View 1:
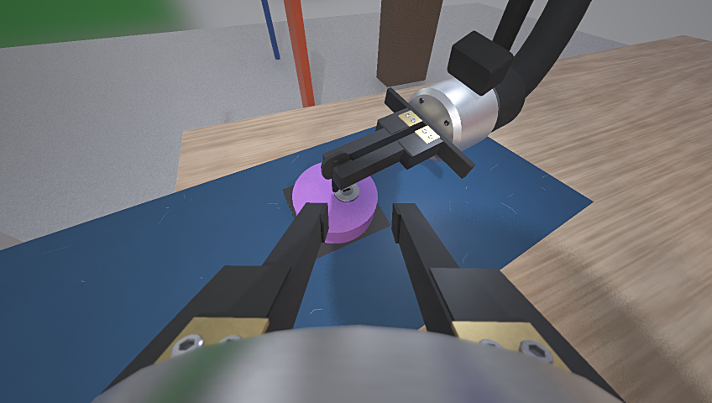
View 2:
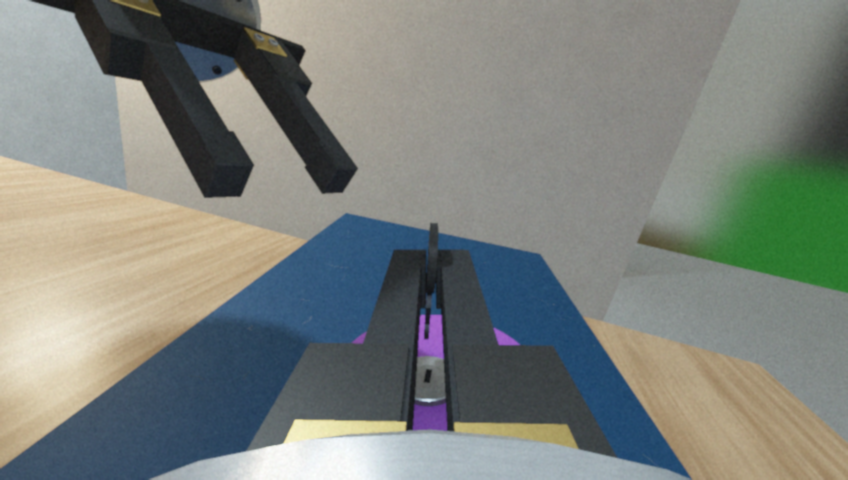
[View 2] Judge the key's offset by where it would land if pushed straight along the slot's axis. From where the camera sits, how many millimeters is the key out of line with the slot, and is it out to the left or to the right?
1 mm, to the left
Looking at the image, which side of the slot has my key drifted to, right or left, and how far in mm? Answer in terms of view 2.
Left, 1 mm
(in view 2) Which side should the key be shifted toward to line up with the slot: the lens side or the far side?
the lens side
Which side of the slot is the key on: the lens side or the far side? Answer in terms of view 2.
the far side
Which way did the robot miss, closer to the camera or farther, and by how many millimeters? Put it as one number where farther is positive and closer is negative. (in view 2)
+13 mm
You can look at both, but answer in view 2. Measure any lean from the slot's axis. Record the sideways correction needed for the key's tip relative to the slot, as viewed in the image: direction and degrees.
Right, 3°
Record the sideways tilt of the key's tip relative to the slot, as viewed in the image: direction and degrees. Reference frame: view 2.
Left, 3°
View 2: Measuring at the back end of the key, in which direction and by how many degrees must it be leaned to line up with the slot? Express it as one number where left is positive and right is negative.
+3°
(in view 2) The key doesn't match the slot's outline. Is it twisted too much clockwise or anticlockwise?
anticlockwise
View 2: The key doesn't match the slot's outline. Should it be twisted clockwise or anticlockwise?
clockwise
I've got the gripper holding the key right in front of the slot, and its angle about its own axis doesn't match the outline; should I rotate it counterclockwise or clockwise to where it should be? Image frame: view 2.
Rotate it 7° clockwise.
